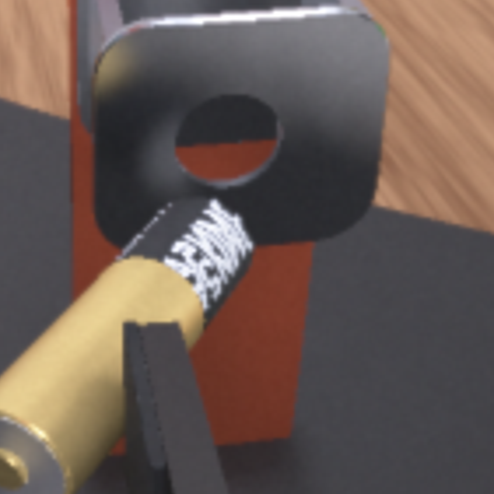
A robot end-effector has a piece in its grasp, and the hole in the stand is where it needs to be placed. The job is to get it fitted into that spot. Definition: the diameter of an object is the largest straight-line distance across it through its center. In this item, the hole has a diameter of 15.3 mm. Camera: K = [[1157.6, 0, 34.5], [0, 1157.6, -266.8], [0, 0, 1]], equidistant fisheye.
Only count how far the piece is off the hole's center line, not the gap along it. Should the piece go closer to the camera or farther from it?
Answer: Closer

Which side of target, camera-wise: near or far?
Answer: Far.

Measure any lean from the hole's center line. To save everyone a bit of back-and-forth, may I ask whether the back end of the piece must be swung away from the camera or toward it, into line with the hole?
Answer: Away

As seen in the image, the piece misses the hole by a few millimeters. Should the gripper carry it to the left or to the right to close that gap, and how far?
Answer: To the right, 7.4 mm

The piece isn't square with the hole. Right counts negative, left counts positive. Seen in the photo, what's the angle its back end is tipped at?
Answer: 29°

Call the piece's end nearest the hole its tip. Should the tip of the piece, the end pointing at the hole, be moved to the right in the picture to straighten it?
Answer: No

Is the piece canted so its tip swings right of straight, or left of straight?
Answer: Right
